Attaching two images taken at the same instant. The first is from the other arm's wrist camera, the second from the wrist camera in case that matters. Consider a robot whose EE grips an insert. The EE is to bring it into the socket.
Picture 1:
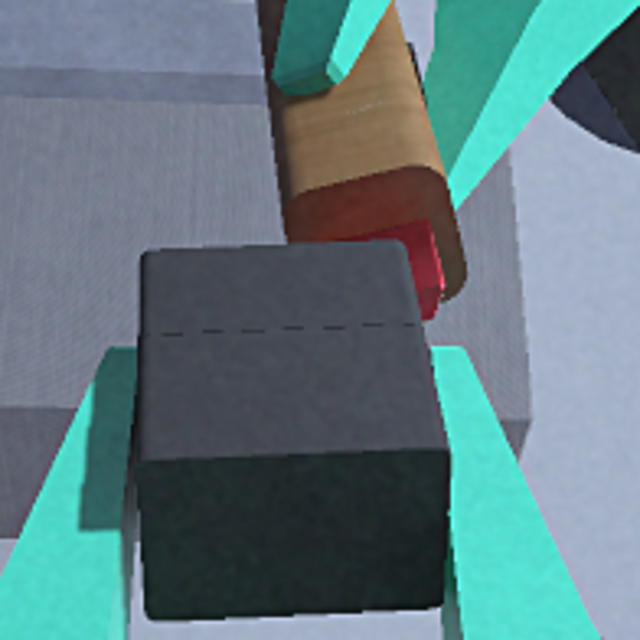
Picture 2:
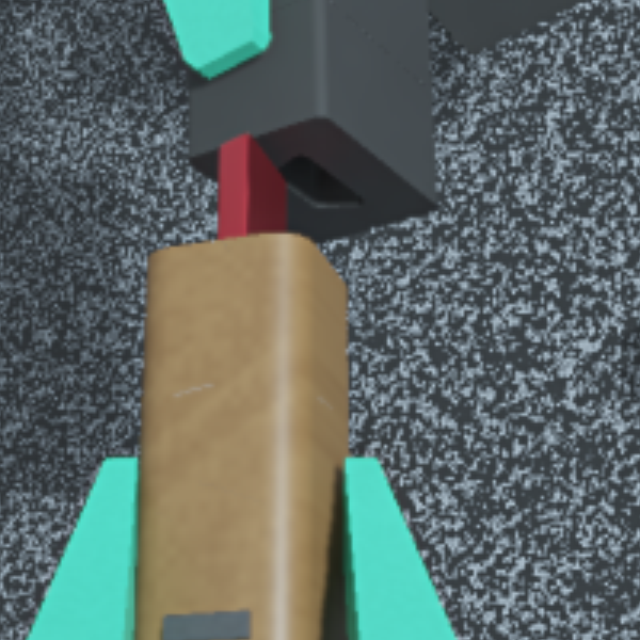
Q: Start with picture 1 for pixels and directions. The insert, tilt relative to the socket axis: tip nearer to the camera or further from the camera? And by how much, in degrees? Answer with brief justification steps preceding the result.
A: Tip at (389, 313)
30 mm back along its center line: (352, 132)
If it were straight, that would be at (352, 125)
The difference has a component of 7.5 px further from the camera
At about 10.02 px/mm, that's 7.5 / 10.02 = 0.7 mm
Its tail end leans asin(0.7 / 30) = 1° that way, so its tip points nearer to the camera
Answer: nearer, 1°
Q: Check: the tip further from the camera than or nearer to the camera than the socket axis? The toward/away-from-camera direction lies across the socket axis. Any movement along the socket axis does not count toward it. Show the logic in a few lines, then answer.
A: Picture 1: tip at (389, 313), socket at (274, 321)
Picture 2: tip at (250, 160), socket at (315, 185)
Let g be the gap along the axis, d the offset away from picture 1's camera, and s the offset to the right in picture 1
s ≈ 8.4 mm
In picture 1 it looks -0.3 mm out along the axis: 0.56 g - 0.83 d + 0.05 s = -0.3
In picture 2 it looks -2.0 mm out along the axis: 0.89 g + 0.19 d - 0.43 s = -2.0
Solving: g = 1.4 mm, d = 1.8 mm
Answer: further
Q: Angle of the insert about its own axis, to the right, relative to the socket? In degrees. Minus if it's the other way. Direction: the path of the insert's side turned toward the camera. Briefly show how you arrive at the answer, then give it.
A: Across its tip, its midline runs from (331, 327) to (448, 299)
Matched to the socket, that would run from (329, 315) to (449, 311)
So it's rolled about 13° to the left
Answer: -13
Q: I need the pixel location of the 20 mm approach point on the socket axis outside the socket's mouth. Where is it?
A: (261, 185)
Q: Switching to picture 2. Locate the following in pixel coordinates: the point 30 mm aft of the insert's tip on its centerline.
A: (244, 536)
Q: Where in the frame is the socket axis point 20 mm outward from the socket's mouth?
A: (320, 417)
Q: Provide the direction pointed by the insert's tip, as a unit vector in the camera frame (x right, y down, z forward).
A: [0.02, -0.92, 0.38]
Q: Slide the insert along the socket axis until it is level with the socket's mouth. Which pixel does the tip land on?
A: (250, 145)
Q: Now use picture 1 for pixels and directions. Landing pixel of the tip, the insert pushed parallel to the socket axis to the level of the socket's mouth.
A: (391, 324)
